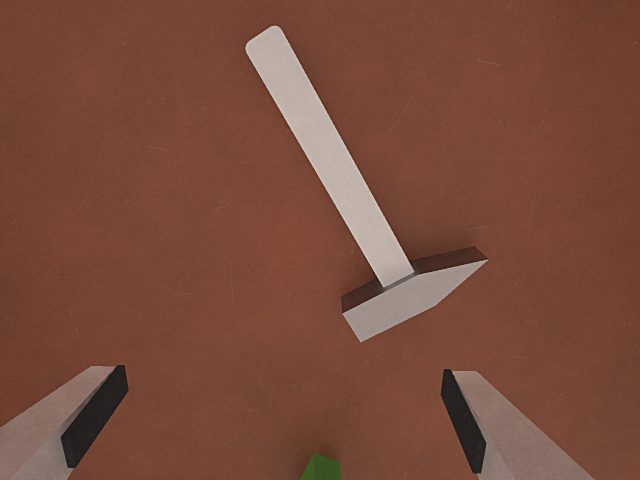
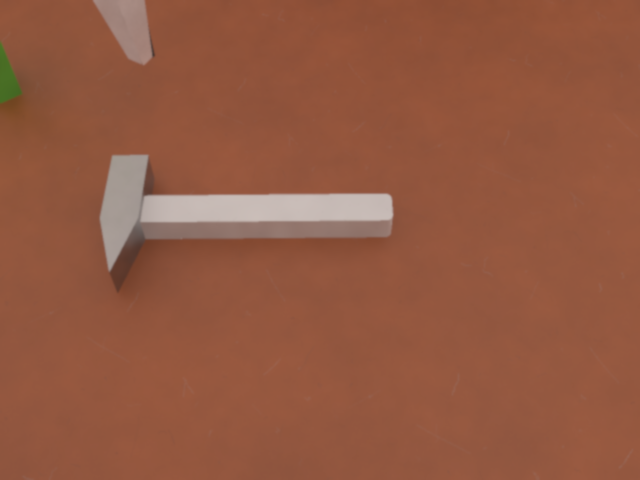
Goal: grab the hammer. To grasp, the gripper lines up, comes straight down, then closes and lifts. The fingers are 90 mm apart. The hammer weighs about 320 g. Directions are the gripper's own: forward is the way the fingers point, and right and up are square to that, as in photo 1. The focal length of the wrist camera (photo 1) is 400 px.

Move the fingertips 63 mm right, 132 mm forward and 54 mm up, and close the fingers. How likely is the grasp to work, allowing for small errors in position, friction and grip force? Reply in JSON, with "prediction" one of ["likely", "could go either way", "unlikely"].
{"prediction": "unlikely"}

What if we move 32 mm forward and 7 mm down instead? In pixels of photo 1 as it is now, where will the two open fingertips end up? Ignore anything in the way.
[170, 336] and [414, 339]

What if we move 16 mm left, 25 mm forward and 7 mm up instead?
[110, 312] and [375, 315]

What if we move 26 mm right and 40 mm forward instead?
[244, 310] and [480, 314]
